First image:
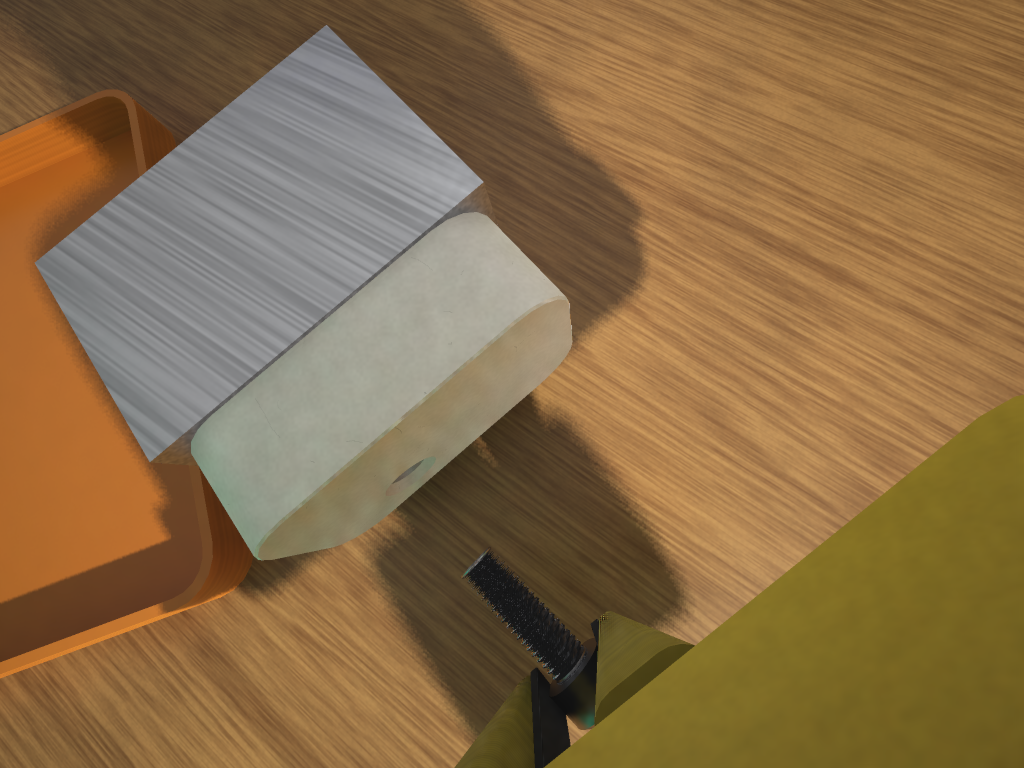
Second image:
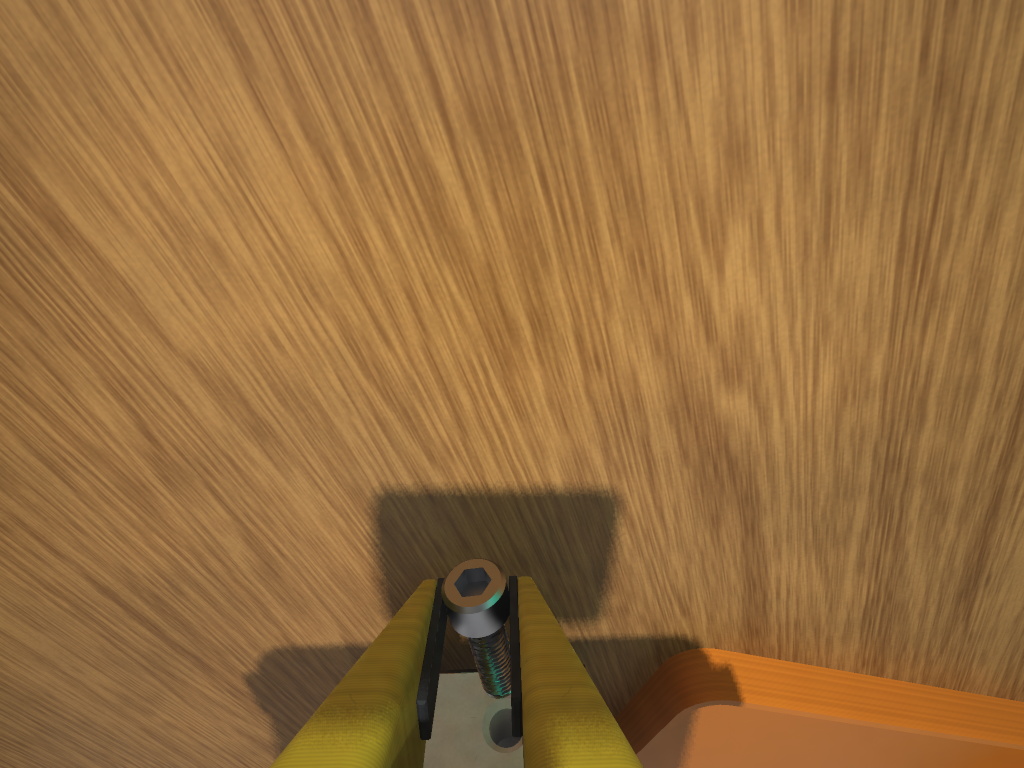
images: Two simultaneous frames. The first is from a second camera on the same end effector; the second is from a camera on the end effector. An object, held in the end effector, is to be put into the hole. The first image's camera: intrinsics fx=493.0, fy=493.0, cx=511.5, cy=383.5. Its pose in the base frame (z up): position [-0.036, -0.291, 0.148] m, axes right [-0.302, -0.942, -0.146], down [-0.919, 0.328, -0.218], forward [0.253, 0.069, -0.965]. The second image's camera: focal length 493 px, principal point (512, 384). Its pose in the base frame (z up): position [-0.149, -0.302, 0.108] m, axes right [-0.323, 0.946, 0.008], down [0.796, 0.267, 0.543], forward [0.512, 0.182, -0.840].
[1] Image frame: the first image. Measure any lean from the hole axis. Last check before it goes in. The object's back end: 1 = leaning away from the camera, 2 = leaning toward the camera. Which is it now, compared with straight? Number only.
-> 1
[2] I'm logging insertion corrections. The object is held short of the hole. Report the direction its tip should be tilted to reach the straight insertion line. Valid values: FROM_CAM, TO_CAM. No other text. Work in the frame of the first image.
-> FROM_CAM
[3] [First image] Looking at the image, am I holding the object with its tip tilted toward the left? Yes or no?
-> Yes
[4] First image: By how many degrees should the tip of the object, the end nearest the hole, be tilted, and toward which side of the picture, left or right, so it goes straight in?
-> 5.9° to the right
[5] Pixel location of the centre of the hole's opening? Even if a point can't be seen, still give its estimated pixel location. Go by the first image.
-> (411, 476)
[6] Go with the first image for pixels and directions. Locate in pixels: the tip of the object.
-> (475, 561)
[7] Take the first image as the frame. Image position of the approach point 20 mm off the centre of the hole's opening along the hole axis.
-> (473, 559)
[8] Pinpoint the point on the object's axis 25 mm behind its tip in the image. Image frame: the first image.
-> (573, 667)
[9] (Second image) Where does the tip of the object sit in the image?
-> (500, 681)
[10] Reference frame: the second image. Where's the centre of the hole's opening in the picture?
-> (506, 724)
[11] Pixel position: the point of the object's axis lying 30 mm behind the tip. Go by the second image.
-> (475, 590)
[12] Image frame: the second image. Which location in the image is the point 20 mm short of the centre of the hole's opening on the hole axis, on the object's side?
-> (500, 682)
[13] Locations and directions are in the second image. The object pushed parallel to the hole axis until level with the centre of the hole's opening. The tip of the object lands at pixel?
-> (506, 724)
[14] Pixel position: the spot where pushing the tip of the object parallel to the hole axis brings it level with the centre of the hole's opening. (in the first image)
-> (411, 476)
